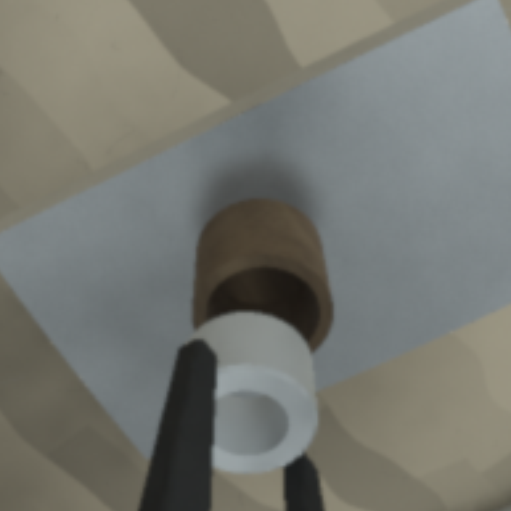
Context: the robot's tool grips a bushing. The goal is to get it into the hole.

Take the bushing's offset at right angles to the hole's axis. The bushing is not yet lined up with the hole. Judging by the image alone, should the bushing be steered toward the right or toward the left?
Toward the right
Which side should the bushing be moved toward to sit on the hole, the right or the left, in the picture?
right
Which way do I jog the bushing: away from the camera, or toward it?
away
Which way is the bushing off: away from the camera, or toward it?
toward
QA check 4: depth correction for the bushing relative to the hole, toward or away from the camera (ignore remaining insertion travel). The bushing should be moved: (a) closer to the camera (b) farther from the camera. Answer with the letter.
b
